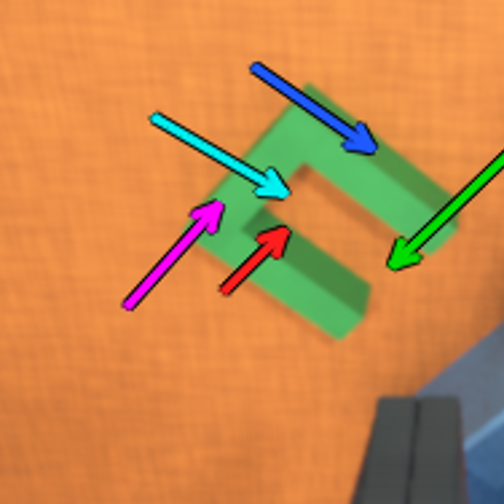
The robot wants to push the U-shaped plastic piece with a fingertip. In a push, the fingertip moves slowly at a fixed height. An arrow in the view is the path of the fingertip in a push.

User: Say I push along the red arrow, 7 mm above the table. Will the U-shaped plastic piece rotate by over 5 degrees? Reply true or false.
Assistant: false
